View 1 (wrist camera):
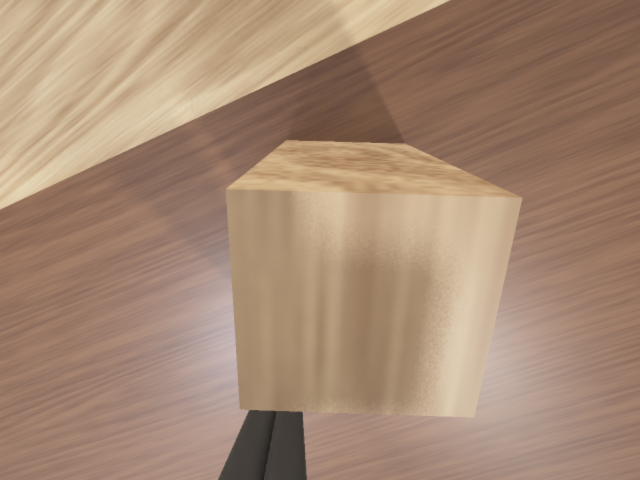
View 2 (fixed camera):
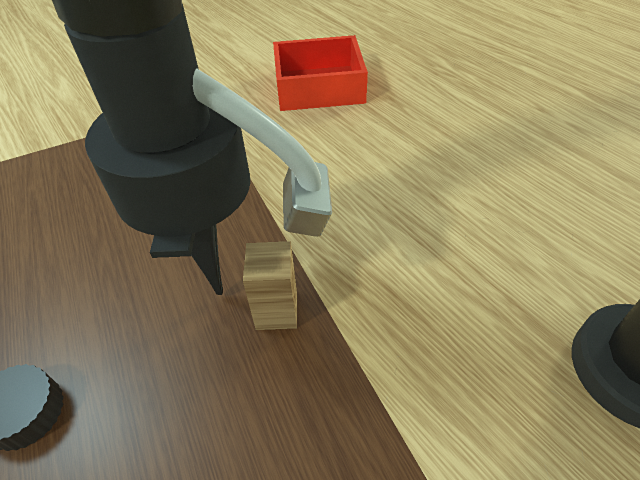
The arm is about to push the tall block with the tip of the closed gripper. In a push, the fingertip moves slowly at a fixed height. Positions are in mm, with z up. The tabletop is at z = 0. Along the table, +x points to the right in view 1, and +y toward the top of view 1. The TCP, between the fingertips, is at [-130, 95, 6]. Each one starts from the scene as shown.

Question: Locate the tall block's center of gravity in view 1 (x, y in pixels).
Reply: [349, 233]

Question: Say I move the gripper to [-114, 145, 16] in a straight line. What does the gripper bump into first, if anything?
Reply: The tall block

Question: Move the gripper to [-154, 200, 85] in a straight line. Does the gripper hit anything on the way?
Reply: Yes.

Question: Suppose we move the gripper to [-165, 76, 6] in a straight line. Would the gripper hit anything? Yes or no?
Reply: No

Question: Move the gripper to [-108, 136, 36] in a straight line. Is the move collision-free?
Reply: No.
